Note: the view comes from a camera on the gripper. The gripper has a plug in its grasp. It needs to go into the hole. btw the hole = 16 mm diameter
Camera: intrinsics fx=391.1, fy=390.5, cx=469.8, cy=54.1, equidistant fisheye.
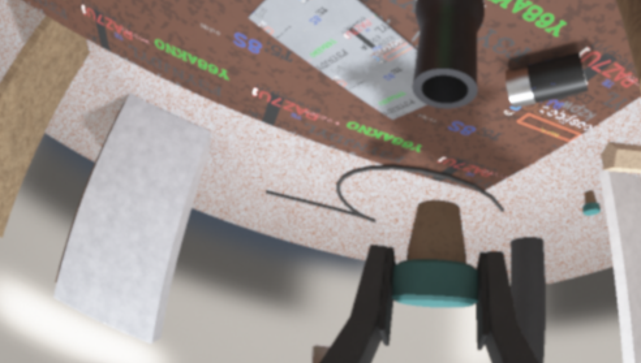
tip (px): [438, 207]
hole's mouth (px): [444, 89]
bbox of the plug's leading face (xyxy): [417, 199, 459, 214]
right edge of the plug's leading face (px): [459, 208]
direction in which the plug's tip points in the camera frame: [0.01, -0.74, 0.68]
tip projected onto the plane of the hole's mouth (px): [445, 85]
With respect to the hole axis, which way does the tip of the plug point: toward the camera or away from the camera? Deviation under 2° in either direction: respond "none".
none
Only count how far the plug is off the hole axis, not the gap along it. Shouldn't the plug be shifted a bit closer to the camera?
No
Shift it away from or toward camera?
Away
